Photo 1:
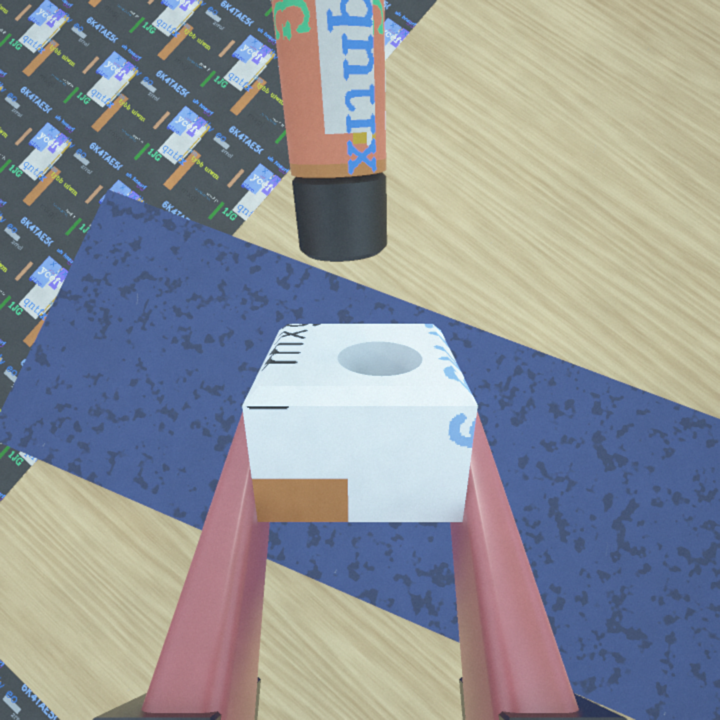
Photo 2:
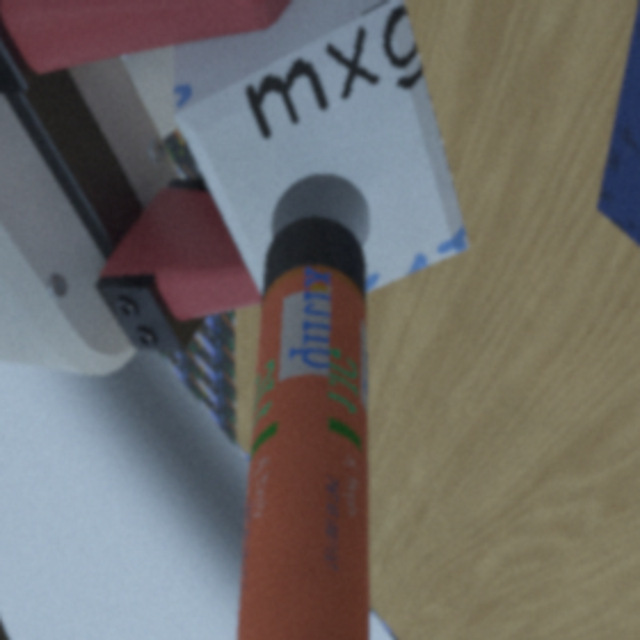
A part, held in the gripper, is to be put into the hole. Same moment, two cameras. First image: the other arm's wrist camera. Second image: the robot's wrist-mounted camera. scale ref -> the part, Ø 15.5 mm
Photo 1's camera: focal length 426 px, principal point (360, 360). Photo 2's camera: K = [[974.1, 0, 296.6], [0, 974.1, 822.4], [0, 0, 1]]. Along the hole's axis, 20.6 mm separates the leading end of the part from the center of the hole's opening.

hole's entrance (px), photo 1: (379, 357)
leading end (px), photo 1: (343, 250)
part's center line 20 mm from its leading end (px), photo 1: (335, 121)
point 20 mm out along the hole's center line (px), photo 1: (381, 254)
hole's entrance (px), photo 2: (320, 226)
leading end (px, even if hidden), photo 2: (315, 264)
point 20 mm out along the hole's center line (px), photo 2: (330, 300)
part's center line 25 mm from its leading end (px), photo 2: (311, 372)
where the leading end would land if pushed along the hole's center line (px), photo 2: (305, 187)
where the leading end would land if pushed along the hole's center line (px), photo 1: (345, 357)

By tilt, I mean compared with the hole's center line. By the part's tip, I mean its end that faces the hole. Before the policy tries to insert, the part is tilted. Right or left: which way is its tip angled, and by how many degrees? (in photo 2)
Right, 5 degrees

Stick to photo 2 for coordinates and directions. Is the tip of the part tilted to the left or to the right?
The tip is tilted to the right.

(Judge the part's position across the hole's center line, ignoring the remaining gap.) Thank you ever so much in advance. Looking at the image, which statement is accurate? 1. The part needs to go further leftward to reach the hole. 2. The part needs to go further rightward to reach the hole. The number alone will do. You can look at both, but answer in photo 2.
2

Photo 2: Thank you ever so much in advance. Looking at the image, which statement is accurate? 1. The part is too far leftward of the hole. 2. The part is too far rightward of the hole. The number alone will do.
1

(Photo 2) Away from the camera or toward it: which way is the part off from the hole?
toward

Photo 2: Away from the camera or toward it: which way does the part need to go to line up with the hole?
away

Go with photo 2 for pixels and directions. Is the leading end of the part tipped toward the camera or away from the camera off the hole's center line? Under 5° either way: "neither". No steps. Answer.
neither
